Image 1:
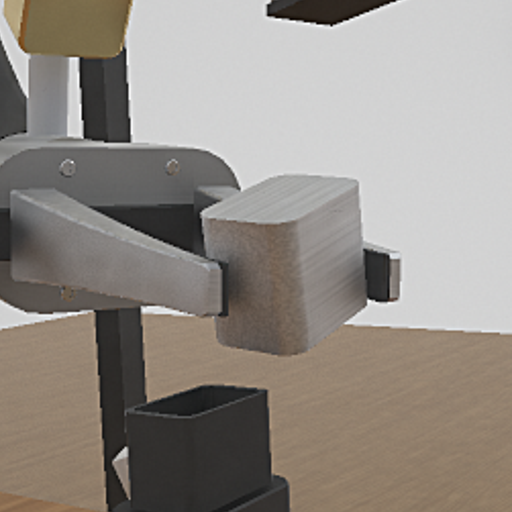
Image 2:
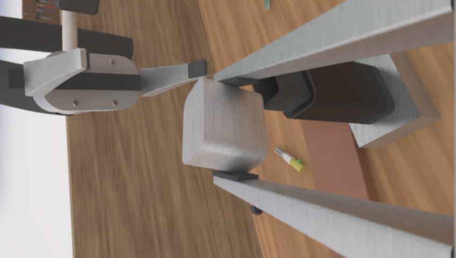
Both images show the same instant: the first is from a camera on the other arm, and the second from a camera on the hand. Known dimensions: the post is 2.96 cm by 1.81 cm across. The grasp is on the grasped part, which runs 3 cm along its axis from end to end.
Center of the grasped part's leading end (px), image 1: (294, 321)
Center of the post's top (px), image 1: (198, 400)
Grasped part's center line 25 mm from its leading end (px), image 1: (284, 218)
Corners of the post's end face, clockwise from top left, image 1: (119, 411), (207, 383), (272, 389), (188, 419)
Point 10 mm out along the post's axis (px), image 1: (196, 353)
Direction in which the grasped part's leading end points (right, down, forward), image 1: [0.08, 0.93, 0.35]
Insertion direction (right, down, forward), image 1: [0.04, 0.99, 0.11]
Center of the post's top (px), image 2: (262, 78)
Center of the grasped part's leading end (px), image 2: (251, 133)
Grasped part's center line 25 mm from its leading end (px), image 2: (203, 122)
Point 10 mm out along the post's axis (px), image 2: (247, 75)
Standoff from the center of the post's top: 12.9 mm
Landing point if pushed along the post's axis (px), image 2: (271, 134)
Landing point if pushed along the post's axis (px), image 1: (296, 376)
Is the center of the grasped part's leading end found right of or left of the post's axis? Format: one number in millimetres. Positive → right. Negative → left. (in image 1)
22.0
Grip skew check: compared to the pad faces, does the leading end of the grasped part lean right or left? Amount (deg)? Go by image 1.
Right, 11 degrees
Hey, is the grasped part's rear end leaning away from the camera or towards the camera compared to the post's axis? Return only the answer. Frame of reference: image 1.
Towards
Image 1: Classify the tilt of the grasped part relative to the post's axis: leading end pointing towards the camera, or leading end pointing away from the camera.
Away
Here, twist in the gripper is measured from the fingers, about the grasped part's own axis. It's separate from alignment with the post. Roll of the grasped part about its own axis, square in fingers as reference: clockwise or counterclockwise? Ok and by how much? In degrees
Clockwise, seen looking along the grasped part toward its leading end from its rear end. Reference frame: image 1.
Counterclockwise, 28 degrees
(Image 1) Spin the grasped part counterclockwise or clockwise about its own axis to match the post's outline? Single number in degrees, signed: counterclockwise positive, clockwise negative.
0
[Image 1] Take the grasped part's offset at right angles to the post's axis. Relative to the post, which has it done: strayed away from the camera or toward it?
away
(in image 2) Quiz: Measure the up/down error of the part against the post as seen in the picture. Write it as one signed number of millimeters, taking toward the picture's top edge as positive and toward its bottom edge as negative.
-27.6 mm
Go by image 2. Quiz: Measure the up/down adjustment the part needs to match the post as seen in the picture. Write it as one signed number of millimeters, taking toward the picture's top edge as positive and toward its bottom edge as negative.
+27.6 mm
